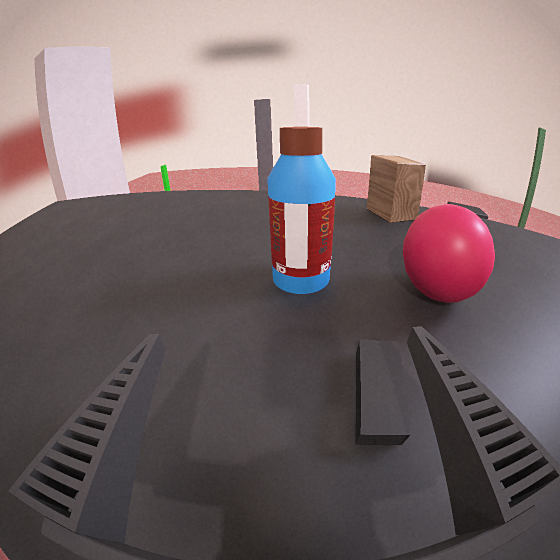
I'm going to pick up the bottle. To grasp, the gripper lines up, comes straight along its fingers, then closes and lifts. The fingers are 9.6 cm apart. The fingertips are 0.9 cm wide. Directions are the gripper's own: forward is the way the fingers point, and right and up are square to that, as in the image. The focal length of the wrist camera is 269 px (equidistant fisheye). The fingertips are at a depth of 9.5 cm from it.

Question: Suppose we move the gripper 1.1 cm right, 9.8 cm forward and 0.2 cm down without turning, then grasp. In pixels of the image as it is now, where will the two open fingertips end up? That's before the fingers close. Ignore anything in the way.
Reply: (228, 234) and (369, 231)

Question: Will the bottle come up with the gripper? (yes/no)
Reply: no
